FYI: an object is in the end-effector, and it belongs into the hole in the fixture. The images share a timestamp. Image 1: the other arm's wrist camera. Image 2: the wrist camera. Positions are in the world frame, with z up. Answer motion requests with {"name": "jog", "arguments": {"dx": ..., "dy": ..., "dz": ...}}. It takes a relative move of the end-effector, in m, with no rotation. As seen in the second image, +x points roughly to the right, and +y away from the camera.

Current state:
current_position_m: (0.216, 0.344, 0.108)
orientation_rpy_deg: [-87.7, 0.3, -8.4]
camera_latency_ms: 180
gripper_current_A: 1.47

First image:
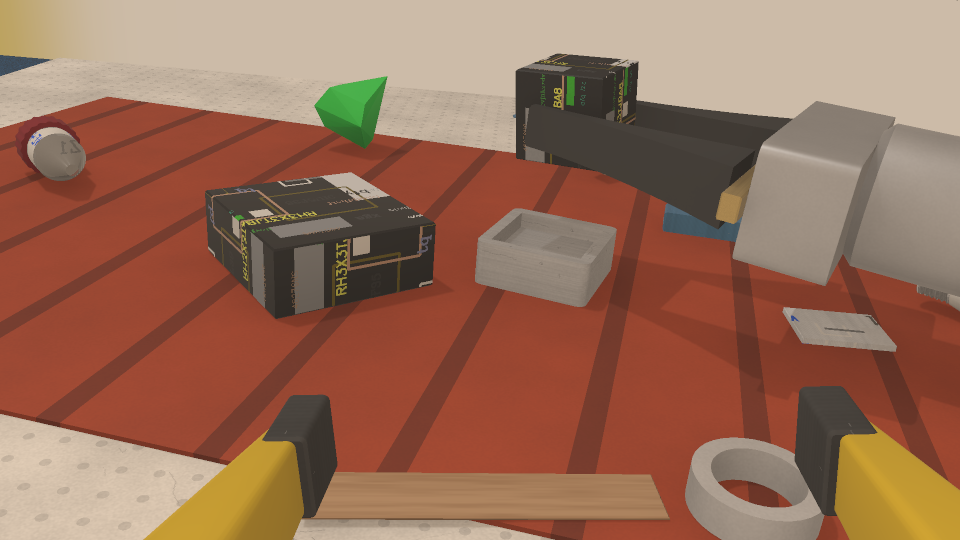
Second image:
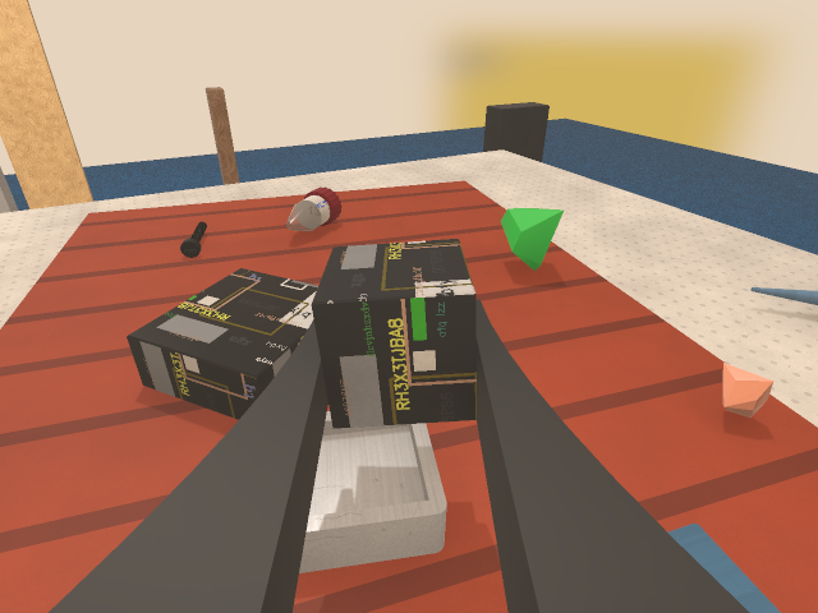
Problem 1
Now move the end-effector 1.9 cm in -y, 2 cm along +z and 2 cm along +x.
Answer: {"name": "jog", "arguments": {"dx": 0.020, "dy": -0.019, "dz": 0.020}}
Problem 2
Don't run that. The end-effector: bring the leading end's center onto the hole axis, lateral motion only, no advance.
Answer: {"name": "jog", "arguments": {"dx": -0.013, "dy": 0.003, "dz": 0.000}}
